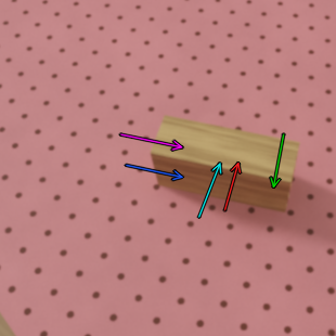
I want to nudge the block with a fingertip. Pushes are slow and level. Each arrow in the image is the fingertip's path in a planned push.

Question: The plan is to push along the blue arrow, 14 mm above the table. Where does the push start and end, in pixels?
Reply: From (126, 165) to (182, 177)

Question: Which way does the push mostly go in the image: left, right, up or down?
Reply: right

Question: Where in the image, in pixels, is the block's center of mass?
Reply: (225, 164)

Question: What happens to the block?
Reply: It slides, and turns counterclockwise by about 10° (seen from above).
